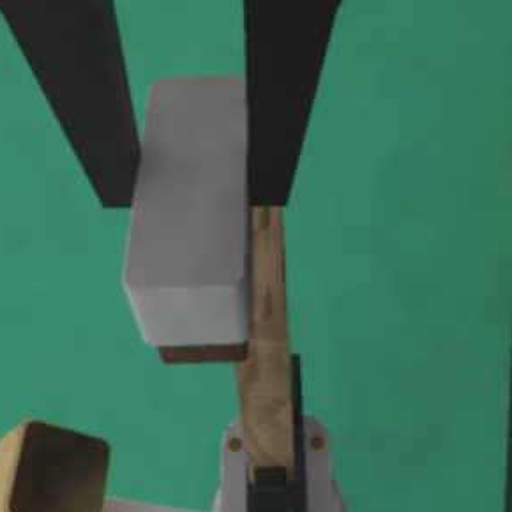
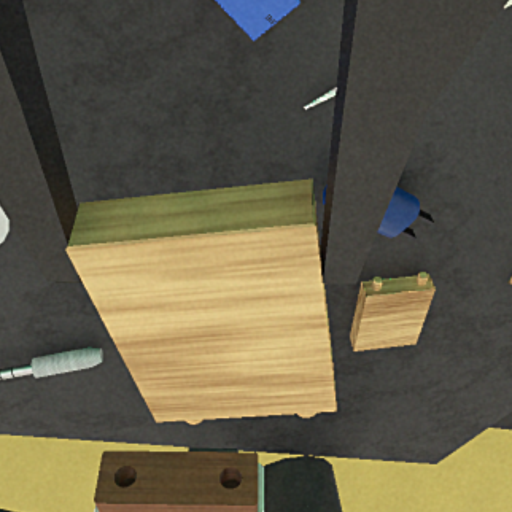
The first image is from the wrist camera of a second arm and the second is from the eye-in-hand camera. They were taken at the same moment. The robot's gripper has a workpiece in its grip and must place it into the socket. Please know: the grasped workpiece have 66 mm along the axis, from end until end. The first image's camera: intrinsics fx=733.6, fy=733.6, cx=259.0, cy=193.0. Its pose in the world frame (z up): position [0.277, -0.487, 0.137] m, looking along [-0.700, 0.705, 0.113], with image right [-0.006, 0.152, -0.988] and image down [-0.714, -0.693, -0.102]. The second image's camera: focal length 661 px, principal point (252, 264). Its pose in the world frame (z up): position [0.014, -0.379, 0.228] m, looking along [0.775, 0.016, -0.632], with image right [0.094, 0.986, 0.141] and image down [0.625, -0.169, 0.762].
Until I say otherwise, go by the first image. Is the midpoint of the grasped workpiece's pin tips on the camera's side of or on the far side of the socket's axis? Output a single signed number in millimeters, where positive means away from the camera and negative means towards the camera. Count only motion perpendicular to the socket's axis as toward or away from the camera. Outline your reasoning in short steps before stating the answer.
The first image: leading end at (257, 242), socket at (209, 258)
The second image: leading end at (250, 411), socket at (178, 477)
Let g be the gap along the axis, d the offset away from the first image's camera, and s the offset to the right in the first image
s ≈ 9.7 mm
In the first image it looks -1.4 mm out along the axis: 0.59 g - 0.81 d + 0.05 s = -1.4
In the second image it looks 19.9 mm across the axis (right is positive): 0.91 d + 0.41 s = 19.9
Solving: g = 20.8 mm, d = 17.5 mm
Answer: +17.5
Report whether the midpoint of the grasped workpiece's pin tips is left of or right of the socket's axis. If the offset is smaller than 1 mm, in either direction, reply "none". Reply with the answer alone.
right
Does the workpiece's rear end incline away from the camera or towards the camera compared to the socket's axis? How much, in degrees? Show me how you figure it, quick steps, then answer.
Leading end at (257, 242)
50 mm back along its center line: (268, 377)
If it were straight, that would be at (268, 354)
The difference has a component of 24.2 px towards the camera
At about 3.44 px/mm, that's 24.2 / 3.44 = 7.0 mm
Its rear end leans asin(7.0 / 50) = 8° that way, so its leading end points away from the camera
Answer: towards, 8°
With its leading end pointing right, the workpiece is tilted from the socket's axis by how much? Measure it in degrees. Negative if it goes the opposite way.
+1
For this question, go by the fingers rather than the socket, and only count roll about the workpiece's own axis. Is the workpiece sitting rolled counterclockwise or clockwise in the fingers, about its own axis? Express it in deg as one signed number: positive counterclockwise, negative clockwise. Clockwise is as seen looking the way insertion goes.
0
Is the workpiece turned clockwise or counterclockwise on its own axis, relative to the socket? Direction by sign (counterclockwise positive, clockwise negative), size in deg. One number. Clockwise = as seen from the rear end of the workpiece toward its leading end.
0
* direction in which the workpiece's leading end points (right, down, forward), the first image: [-0.06, -0.75, -0.66]
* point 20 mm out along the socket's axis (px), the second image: (170, 440)
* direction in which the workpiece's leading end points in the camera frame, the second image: [0.15, 0.66, 0.73]
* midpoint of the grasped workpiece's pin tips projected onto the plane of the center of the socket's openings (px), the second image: (251, 451)
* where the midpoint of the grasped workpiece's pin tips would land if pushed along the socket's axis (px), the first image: (250, 179)
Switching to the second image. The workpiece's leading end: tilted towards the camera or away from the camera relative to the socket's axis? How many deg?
towards, 1°
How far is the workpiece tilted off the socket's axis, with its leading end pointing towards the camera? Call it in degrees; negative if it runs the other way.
+1
